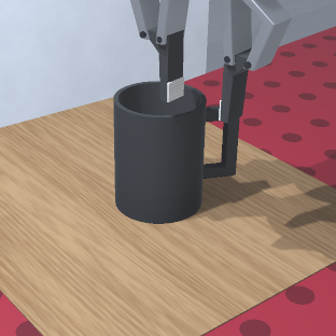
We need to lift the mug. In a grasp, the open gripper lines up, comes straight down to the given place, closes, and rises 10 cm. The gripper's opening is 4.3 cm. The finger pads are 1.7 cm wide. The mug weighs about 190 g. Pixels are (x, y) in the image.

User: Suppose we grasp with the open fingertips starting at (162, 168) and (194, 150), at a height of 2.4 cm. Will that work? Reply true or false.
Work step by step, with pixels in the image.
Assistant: Way in: clear.
The fingers overlap it by 6.6 cm from their tips.
Width at the pads: 0.7 cm
Once gripped, the pads press on it about 10° from head-on.
Weight: about 190 g
Center of mass: (167, 156), 2.9 cm horizontally from the middle of where it's gripped
The pads can hold that.
Answer: true
